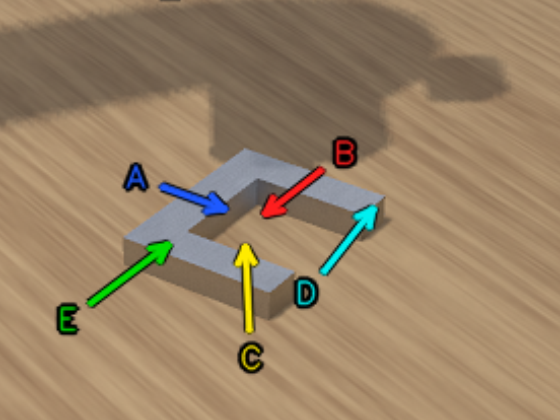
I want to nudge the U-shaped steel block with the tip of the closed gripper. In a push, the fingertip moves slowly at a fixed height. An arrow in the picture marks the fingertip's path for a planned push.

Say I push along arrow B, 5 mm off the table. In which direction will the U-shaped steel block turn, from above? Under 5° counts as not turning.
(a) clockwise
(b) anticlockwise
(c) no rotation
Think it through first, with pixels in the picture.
The push goes from (321, 170) to (265, 213).
In the picture, it goes mostly left.
The center of mass is at (242, 224). Projected to the push's height, it's at (241, 230).
The push's line passes through the center of mass.
Pushing left, through the center of mass, slides it with almost no turn.
Answer: c
